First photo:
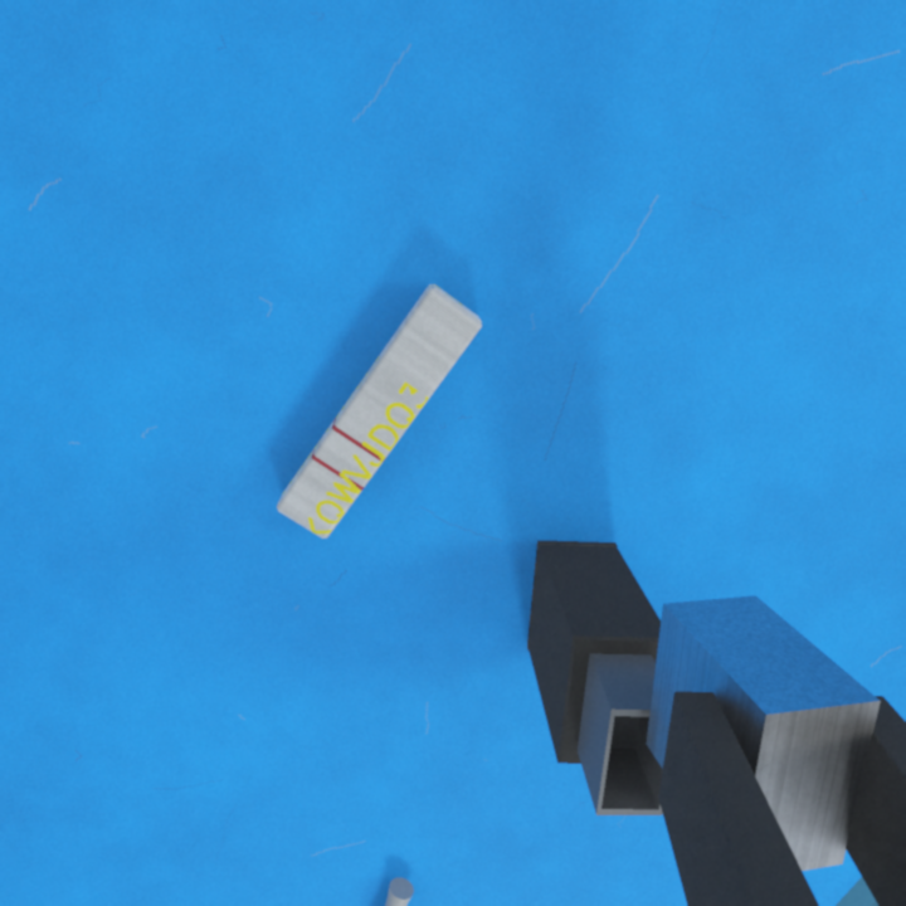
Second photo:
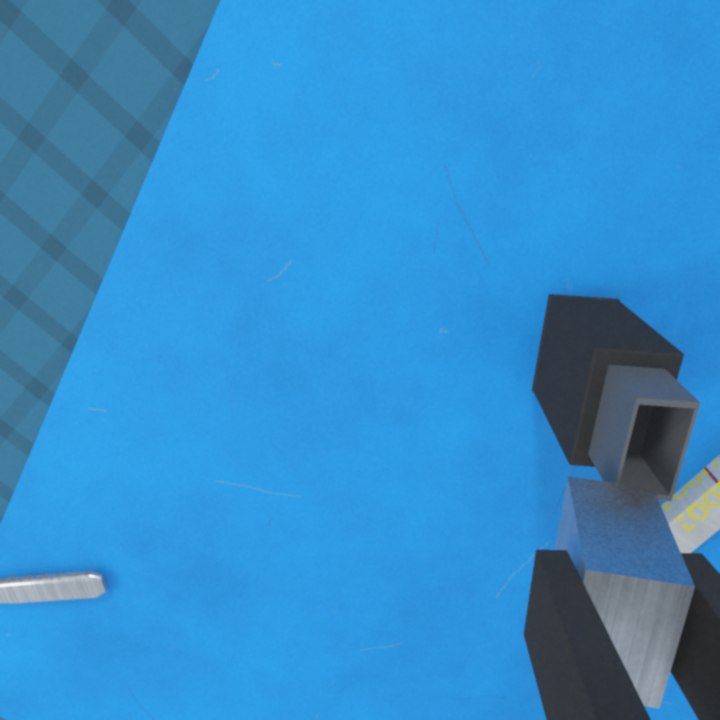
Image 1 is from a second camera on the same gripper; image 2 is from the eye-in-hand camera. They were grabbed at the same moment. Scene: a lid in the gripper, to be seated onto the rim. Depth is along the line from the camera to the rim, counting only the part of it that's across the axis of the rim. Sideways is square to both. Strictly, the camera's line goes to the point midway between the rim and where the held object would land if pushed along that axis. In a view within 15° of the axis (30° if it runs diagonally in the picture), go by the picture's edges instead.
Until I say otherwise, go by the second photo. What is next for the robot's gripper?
Swing the lid's tail end 7 degrees to the right and 5 degrees further from the camera, pivoting on its leading end. Move the lid 20 mm to the right and 13 mm nearer to the camera. Then slide it straight on.
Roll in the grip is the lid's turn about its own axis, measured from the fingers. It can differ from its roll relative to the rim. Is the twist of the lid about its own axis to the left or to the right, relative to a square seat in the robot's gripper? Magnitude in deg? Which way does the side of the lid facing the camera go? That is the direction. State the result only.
0 degrees
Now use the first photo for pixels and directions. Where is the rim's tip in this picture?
[637, 764]
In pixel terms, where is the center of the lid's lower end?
[699, 670]
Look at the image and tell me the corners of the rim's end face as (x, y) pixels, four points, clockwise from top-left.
[611, 709], [680, 710], [662, 815], [596, 815]
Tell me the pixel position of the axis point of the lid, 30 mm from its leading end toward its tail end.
[801, 788]
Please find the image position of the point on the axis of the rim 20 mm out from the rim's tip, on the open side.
[670, 847]
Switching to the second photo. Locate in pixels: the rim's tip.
[654, 451]
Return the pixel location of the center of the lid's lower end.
[598, 535]
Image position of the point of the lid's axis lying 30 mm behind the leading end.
[622, 636]
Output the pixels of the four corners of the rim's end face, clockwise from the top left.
[636, 397], [700, 402], [671, 501], [611, 496]
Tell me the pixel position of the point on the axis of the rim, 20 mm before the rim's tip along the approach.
[696, 505]
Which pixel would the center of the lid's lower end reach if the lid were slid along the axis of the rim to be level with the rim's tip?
[596, 531]
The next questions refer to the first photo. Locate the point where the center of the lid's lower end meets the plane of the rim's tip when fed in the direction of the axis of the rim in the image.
[696, 665]
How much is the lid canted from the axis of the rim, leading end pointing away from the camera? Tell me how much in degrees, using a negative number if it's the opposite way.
-4
